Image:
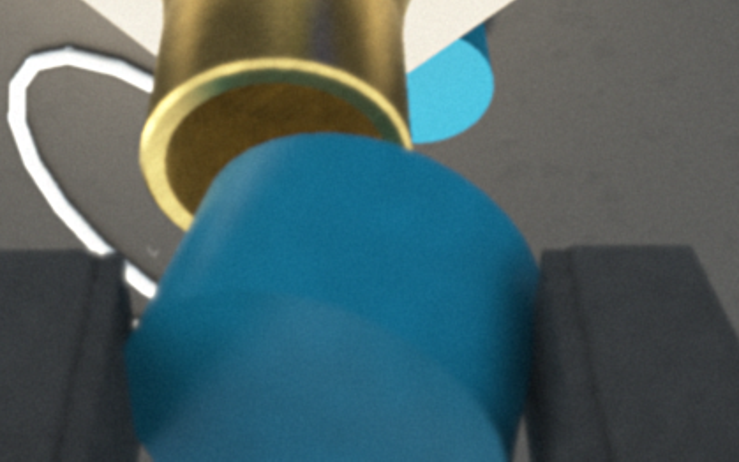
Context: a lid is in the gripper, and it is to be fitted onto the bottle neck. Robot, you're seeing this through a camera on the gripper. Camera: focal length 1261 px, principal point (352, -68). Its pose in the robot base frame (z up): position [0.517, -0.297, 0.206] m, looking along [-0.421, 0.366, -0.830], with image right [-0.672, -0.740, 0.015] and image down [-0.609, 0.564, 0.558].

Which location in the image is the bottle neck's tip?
(276, 168)
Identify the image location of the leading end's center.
(367, 269)
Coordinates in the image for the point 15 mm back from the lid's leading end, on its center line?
(311, 421)
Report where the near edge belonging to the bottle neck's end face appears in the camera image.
(275, 67)
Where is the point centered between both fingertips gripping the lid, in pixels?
(333, 329)
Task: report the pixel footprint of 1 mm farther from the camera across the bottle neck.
8.2
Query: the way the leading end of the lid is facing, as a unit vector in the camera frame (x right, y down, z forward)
[0.27, -0.51, 0.81]
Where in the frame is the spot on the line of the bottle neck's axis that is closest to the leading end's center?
(272, 264)
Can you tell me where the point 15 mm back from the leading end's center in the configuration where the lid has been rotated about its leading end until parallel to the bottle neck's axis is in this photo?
(372, 432)
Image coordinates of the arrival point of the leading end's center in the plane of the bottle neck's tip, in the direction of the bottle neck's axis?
(364, 173)
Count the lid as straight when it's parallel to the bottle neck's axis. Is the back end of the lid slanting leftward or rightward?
It slants leftward.
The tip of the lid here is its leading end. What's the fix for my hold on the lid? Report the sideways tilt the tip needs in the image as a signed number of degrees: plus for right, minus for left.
-16.8°
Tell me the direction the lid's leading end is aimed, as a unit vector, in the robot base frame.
[-0.21, -0.20, -0.96]
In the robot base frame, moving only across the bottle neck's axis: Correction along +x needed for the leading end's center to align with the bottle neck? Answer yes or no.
yes
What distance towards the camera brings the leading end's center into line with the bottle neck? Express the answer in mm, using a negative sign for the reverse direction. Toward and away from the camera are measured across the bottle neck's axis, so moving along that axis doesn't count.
0.6
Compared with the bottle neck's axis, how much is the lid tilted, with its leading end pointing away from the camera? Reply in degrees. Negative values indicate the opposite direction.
1.2
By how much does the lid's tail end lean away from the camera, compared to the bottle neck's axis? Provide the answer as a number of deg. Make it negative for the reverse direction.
-1.2
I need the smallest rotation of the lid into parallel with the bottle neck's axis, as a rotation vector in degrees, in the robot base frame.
[11, -12, 0]
